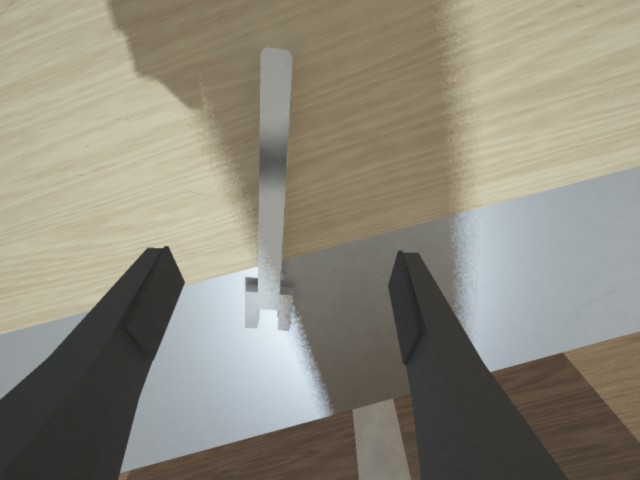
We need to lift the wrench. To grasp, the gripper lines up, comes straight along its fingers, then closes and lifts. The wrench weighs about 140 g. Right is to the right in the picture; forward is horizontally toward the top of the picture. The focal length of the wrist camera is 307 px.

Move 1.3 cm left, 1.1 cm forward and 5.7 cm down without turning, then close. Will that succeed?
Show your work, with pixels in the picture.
Open fingertips: [193, 177] and [342, 180]
Their height above the table: 1.5 cm
Way in: clear.
Between the pads: nothing. They close 0.5 cm short of it.
Answer: No

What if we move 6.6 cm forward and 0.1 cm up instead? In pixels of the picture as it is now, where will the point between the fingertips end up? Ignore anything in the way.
[268, 18]

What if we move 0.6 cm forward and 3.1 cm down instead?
[292, 211]

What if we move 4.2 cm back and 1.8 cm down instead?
[294, 323]

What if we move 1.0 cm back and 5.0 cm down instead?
[296, 225]

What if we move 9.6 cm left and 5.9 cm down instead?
[102, 199]

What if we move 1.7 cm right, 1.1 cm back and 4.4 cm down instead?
[331, 232]

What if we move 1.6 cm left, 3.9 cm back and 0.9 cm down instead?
[255, 332]
